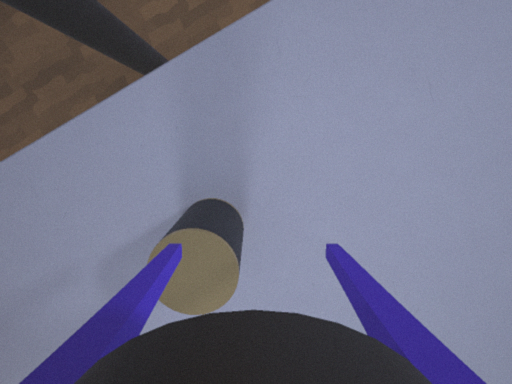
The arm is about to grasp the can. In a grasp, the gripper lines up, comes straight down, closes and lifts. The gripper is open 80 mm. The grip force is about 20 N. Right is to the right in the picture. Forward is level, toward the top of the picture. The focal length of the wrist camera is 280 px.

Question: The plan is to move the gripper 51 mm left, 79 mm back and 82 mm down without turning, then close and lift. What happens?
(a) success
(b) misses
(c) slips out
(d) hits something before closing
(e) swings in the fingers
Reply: c
